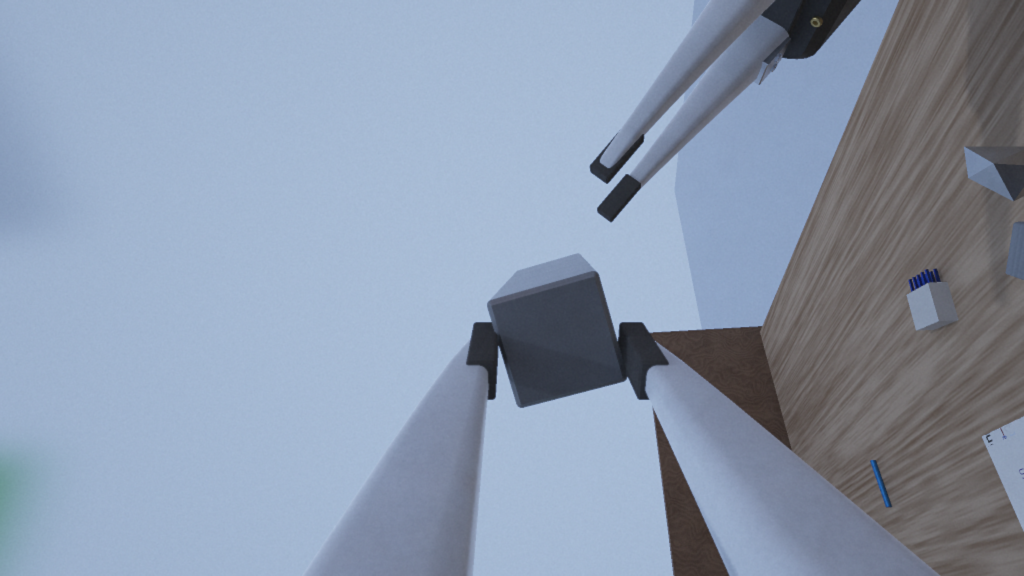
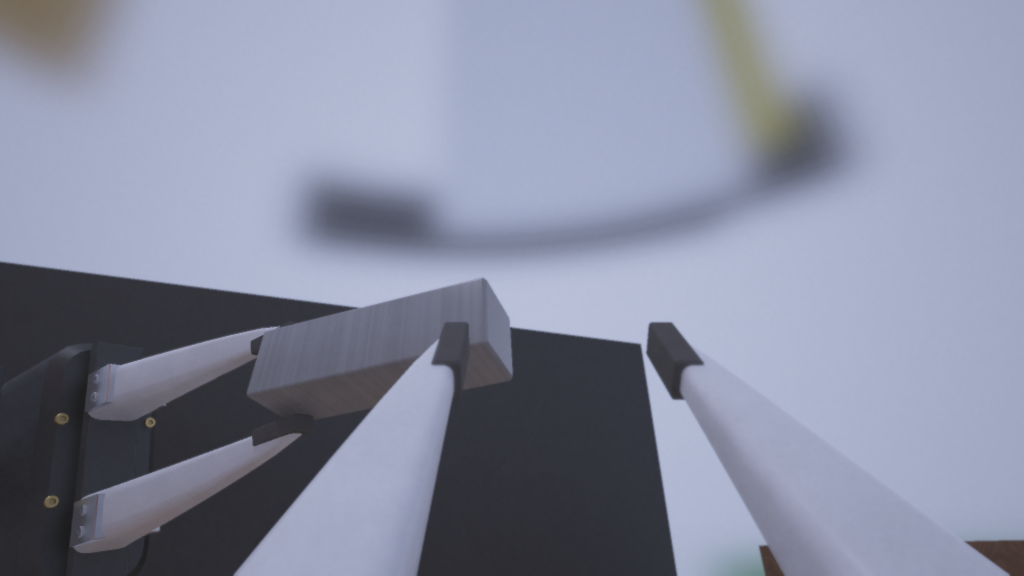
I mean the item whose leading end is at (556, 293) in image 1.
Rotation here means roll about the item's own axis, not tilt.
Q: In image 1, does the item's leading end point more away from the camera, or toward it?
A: Away
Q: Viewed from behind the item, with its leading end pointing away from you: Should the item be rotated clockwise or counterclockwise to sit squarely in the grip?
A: Clockwise
